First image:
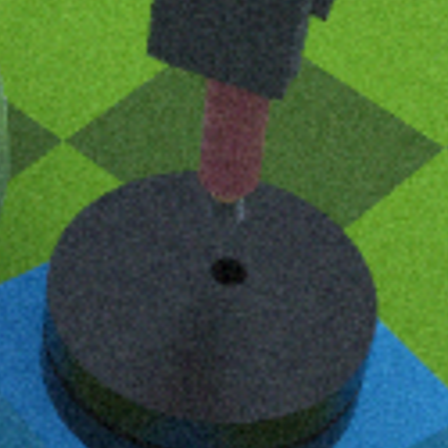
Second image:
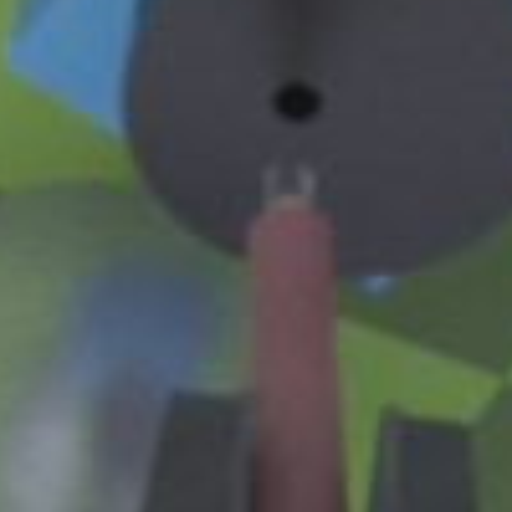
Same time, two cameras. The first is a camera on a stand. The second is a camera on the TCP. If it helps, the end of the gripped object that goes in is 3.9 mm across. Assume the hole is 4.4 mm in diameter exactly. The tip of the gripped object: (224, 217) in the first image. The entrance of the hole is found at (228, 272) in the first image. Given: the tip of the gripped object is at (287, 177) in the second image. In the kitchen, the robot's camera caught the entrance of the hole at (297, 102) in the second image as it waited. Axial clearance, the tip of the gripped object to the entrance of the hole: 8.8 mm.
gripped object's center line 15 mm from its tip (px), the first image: (233, 133)
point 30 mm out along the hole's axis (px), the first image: (259, 98)
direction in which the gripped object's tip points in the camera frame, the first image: [0.04, 0.65, 0.75]
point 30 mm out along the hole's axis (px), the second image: (284, 327)
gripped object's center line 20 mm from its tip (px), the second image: (292, 337)
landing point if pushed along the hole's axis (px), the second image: (291, 118)
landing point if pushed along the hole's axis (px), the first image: (216, 265)
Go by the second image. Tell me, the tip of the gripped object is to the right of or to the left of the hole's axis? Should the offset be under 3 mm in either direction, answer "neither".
neither
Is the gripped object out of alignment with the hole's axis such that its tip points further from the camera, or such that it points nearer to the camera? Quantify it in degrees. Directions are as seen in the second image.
1 deg nearer
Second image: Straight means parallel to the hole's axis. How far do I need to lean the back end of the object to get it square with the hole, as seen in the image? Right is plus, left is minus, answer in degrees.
-3°
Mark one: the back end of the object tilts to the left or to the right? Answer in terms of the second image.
right
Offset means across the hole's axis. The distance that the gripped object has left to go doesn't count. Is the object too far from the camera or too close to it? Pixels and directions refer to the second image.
Too far from the camera, by 1.7 mm.
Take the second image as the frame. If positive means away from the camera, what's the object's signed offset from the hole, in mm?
+1.7 mm
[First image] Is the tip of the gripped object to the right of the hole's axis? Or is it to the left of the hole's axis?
left
